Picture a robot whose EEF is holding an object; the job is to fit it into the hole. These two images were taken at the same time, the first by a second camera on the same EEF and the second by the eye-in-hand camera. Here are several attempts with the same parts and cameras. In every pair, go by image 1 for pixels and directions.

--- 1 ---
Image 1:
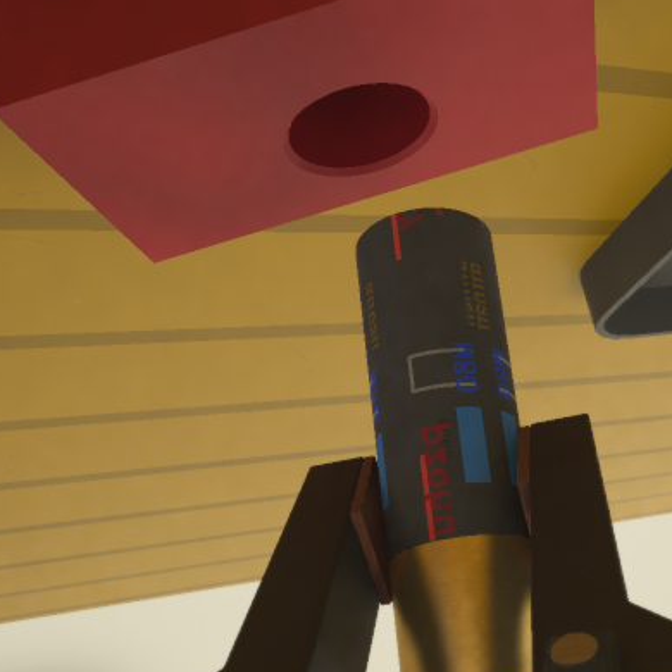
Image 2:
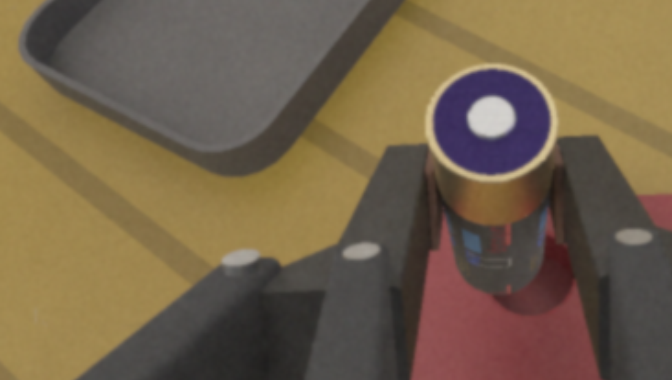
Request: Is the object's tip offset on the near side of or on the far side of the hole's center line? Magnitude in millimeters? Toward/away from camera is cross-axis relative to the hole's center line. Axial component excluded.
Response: 5 mm to the near side
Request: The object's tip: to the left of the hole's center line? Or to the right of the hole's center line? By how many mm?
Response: 5 mm right
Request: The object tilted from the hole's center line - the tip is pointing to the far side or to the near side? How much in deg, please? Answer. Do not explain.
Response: 6° to the far side
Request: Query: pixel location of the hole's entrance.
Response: x=361, y=132

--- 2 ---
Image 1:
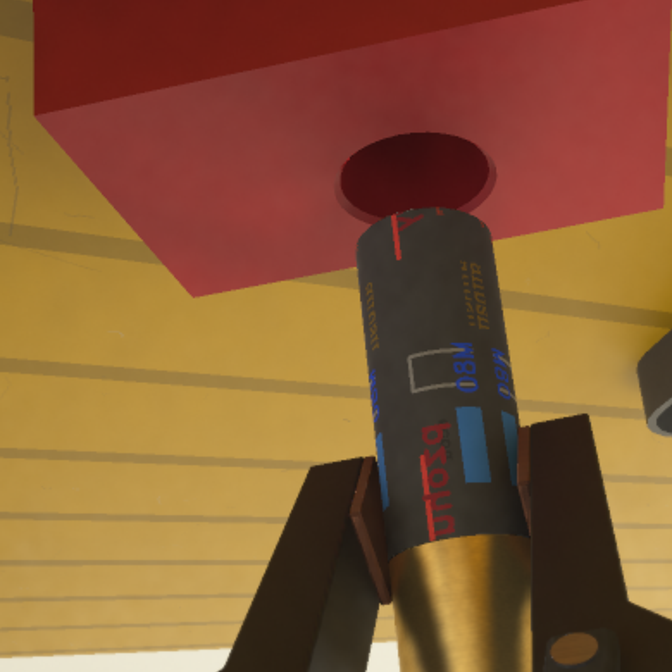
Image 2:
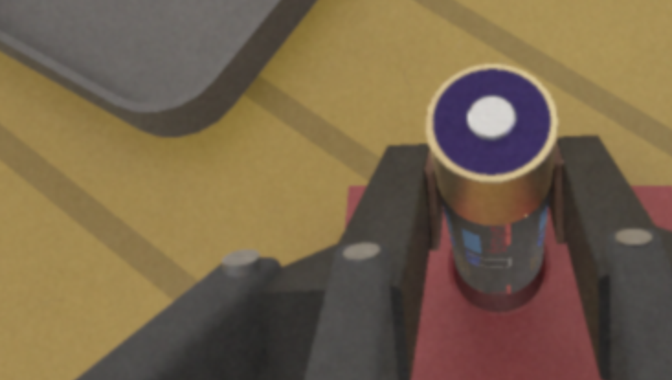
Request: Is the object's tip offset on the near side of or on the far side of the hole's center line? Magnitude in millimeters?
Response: 0 mm
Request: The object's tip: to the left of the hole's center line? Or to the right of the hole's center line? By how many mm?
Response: 0 mm
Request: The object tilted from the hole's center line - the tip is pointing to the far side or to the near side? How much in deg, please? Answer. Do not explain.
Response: 0°
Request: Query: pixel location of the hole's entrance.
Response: x=415, y=184

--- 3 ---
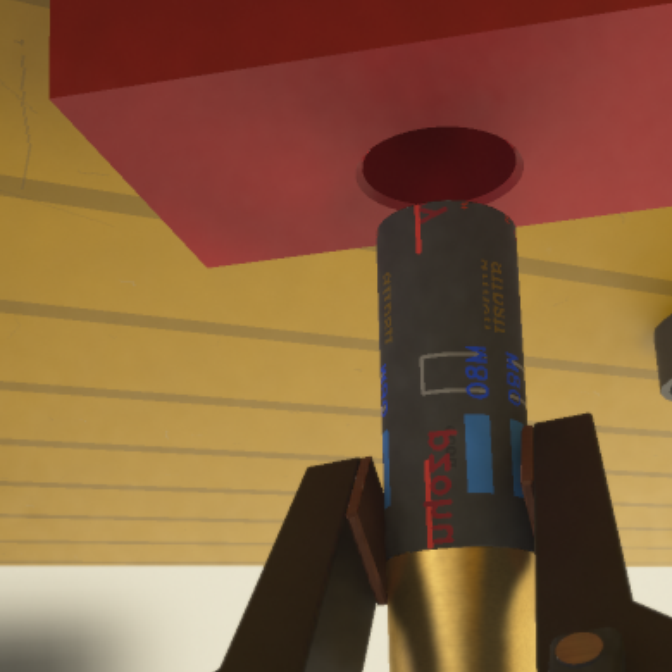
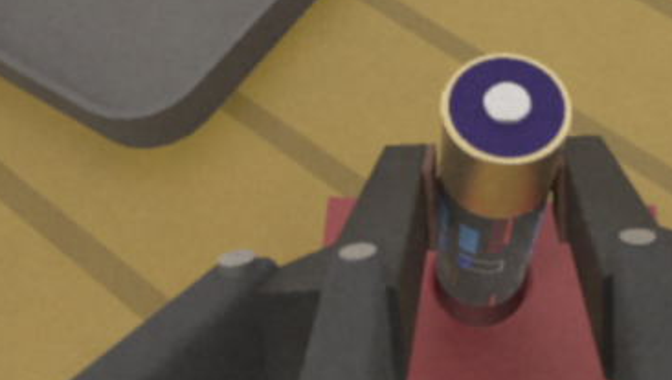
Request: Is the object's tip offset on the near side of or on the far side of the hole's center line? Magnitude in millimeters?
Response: 0 mm
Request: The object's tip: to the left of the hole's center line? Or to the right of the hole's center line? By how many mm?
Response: 0 mm
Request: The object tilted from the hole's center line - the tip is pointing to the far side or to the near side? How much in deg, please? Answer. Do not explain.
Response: 0°
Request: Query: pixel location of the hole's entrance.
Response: x=440, y=173

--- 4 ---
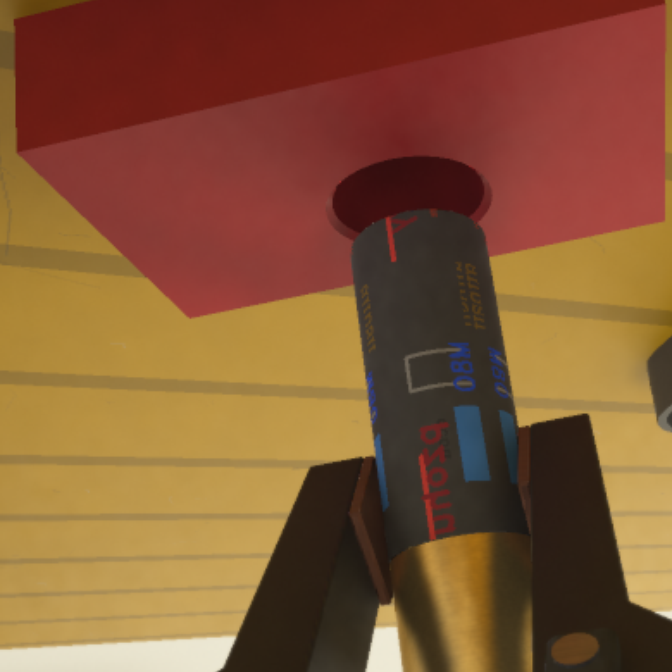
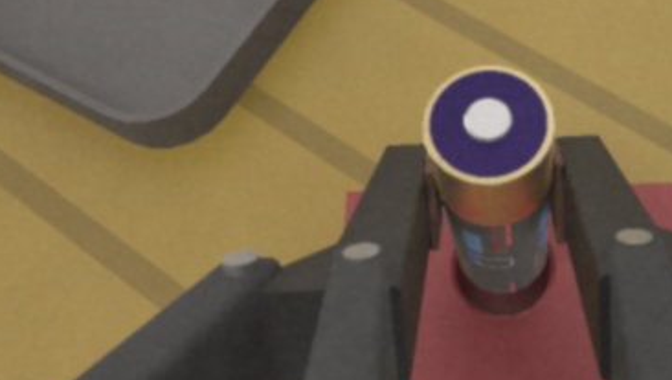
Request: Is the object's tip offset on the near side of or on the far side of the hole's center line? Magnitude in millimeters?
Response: 2 mm to the far side
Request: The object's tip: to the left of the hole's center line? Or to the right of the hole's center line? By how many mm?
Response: 0 mm
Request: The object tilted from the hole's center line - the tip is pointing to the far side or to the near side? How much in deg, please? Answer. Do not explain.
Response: 2° to the far side
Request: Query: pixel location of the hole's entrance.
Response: x=409, y=205

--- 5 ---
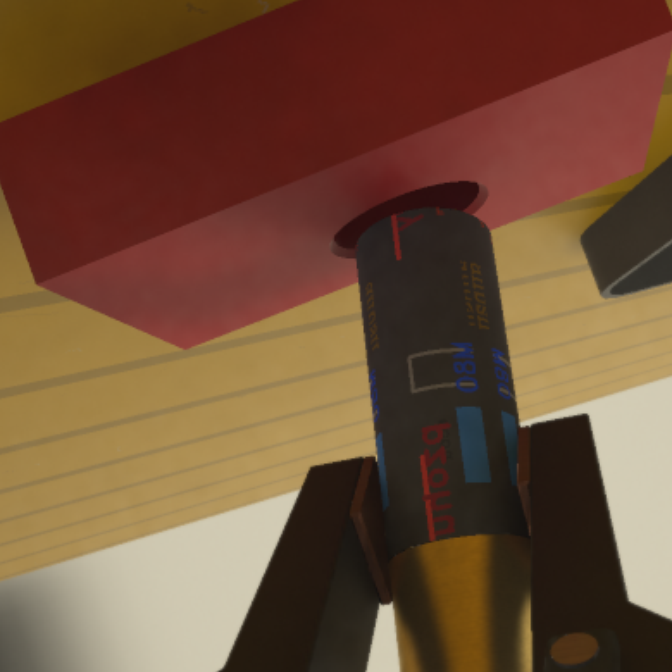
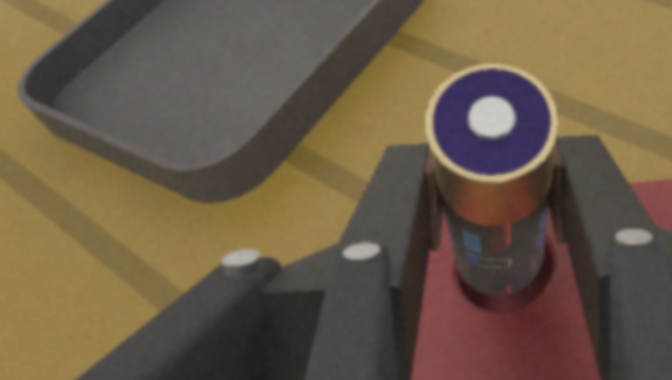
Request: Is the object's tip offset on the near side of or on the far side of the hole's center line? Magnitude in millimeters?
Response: 2 mm to the far side
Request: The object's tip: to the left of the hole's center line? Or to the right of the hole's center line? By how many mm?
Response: 1 mm right
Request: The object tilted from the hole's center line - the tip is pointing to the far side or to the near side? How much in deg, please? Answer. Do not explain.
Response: 16° to the far side
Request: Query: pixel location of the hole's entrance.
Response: x=409, y=221

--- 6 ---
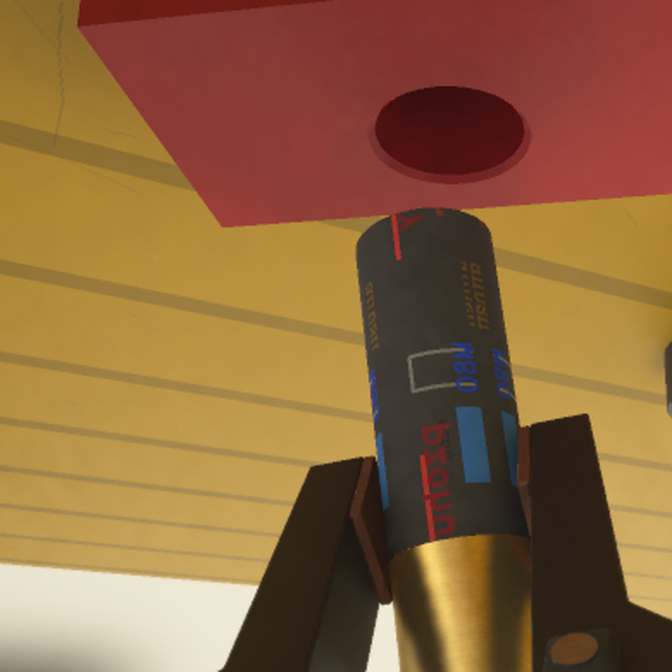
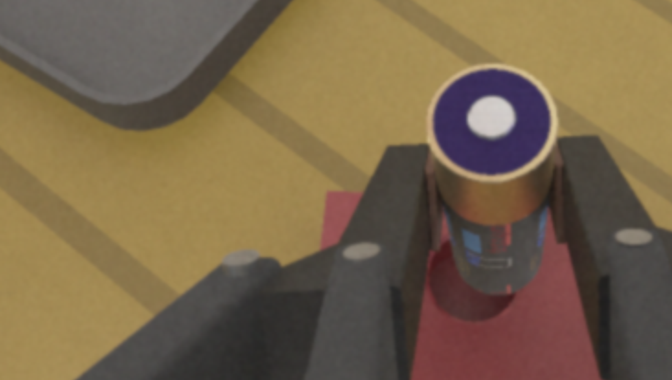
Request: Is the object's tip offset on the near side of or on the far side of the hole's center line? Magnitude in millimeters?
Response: 1 mm to the far side
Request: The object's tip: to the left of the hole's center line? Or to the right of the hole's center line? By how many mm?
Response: 4 mm left
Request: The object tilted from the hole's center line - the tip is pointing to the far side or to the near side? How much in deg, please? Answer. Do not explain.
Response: 2° to the far side
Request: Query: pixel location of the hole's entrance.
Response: x=449, y=138
